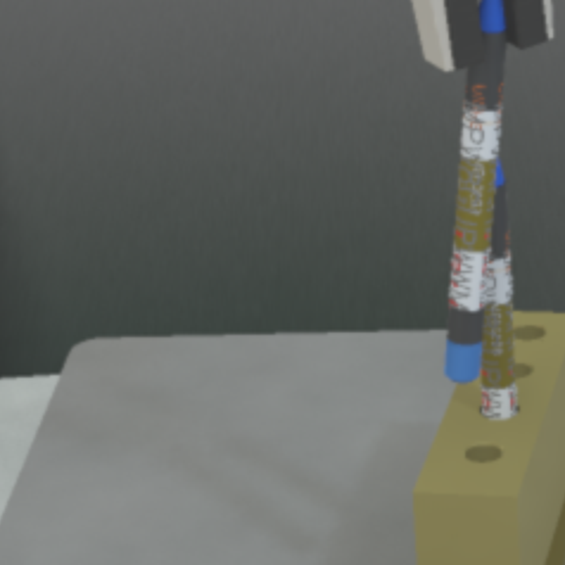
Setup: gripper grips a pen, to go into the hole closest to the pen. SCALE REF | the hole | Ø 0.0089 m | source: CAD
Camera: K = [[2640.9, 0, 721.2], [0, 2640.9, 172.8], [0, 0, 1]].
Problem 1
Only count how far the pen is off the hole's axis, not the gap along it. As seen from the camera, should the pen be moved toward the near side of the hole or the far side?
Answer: near

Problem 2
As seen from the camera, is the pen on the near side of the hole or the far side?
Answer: far

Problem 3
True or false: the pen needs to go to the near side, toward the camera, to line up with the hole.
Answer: True

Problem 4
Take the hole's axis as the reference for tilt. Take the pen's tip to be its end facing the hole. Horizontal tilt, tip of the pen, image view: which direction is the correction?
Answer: Right

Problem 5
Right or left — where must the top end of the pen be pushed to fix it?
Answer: It must be pushed to the left.

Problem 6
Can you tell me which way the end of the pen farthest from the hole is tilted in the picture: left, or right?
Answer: Right

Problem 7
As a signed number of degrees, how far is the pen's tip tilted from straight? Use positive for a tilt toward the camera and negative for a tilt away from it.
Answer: +2°

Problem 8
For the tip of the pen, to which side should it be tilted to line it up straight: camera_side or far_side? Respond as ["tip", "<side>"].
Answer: ["tip", "far_side"]

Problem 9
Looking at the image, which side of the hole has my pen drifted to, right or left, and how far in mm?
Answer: Left, 4.2 mm
